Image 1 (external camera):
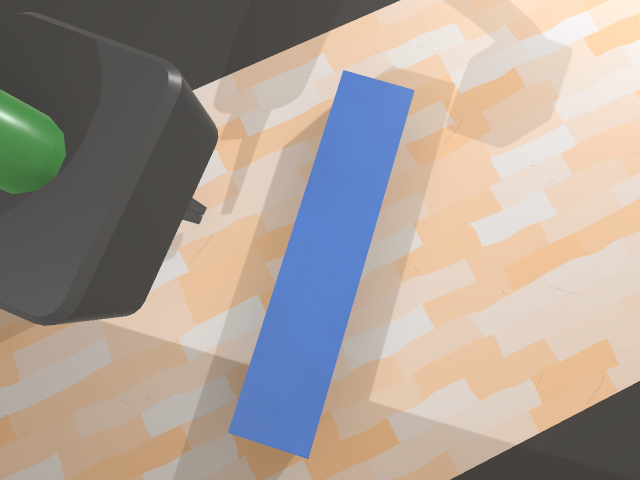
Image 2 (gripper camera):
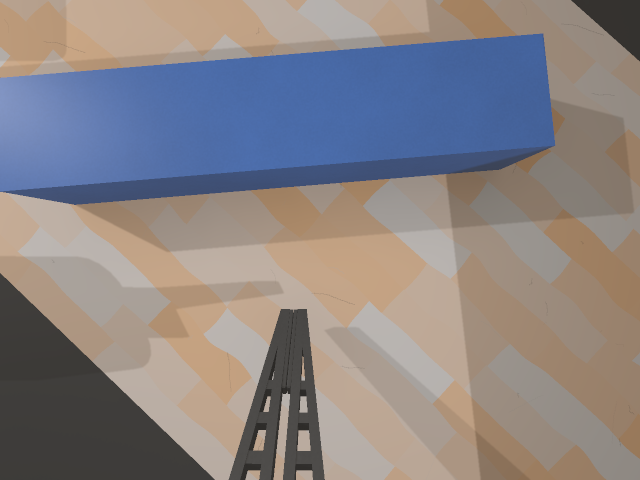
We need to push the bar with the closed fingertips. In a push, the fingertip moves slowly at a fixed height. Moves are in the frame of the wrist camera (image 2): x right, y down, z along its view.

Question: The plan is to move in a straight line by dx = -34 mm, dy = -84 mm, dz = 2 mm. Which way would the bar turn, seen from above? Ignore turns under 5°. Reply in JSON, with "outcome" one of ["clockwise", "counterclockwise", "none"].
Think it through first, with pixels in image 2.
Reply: The push goes from (294, 312) to (209, 103).
In image 2, it goes mostly up.
The center of mass is at (279, 129).
The push's line passes left of the center of mass.
Pushing up, left of the center of mass, turns it clockwise.
Answer: {"outcome": "clockwise"}

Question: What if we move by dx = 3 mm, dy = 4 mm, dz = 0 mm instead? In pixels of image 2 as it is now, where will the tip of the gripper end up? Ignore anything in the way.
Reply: (302, 323)

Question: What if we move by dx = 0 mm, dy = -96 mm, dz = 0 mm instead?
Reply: (294, 70)

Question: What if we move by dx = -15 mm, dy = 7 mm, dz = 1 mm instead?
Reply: (256, 328)
